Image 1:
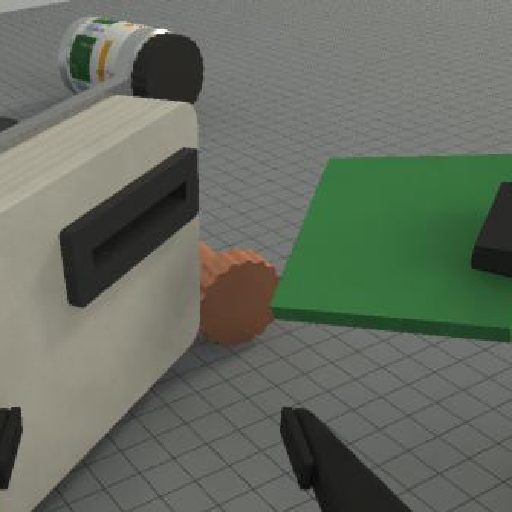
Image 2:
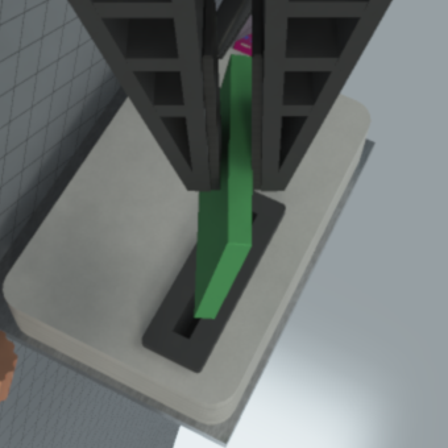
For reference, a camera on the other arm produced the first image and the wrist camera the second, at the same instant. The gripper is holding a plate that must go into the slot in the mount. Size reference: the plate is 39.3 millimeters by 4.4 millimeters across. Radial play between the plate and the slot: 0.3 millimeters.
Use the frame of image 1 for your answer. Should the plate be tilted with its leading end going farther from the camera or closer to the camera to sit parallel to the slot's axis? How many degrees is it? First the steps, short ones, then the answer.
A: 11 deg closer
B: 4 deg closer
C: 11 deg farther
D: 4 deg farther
If it were straight, the plate would be seen about 72° from end-on
It's seen about 68° from end-on
Its back end leans 72 - 68 = 4° closer to the camera, so its leading end points farther from the camera
Answer: B
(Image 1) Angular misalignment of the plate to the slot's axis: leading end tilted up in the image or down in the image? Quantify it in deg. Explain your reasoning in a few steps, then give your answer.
Leading end at (302, 236)
30 mm back along its center line: (455, 241)
If it were straight, that would be at (452, 264)
The difference has a component of 22.6 px up in the image
At about 5.57 px/mm, that's 22.6 / 5.57 = 4.1 mm
Its back end leans asin(4.1 / 30) = 8° that way, so its leading end points down in the image
Answer: down, 8 deg
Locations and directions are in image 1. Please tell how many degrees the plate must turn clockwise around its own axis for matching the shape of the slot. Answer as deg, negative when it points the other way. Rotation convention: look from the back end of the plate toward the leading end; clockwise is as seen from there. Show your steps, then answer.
Across its leading end, its midline runs from (271, 313) to (330, 165)
Matched to the slot, that would run from (262, 277) to (335, 200)
So it's rolled about 26° counterclockwise
Answer: 26
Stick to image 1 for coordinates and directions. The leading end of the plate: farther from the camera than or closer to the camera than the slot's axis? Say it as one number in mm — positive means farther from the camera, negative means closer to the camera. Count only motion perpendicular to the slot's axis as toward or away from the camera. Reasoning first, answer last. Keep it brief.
Image 1: leading end at (302, 236), slot at (143, 223)
Image 2: leading end at (206, 233), slot at (216, 270)
Let g be the gap along the axis, d the offset away from image 1's camera, and s the offset downward in image 1
s ≈ -3.5 mm
In image 1 it looks 32.9 mm out along the axis: 0.87 g + 0.49 d + 0.01 s = 32.9
In image 2 it looks 8.1 mm out along the axis: 0.41 g - 0.56 d + 0.72 s = 8.1
Solving: g = 34.4 mm, d = 6.2 mm
Answer: 6.2
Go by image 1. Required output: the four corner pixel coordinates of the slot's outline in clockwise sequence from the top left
(91, 250), (186, 180), (186, 200), (94, 271)
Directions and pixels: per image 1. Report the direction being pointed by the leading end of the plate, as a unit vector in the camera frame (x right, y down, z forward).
[-0.83, -0.16, 0.54]
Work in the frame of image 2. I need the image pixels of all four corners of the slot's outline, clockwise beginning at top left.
(241, 206), (258, 213), (189, 339), (172, 331)
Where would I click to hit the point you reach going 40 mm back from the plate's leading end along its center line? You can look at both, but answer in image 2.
(237, 153)
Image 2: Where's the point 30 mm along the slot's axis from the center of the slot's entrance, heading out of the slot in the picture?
(218, 217)
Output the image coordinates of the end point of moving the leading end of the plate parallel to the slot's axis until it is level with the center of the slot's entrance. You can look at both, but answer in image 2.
(205, 293)
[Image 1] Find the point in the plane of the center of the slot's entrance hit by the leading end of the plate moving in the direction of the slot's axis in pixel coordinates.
(159, 209)
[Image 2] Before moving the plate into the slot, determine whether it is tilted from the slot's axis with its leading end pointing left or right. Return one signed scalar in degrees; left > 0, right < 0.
8
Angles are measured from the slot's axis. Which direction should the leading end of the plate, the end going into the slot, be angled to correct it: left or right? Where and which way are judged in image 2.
right
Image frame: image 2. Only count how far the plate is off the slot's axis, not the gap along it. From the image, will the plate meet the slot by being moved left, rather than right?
No
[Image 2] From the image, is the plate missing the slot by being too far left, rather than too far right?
Yes
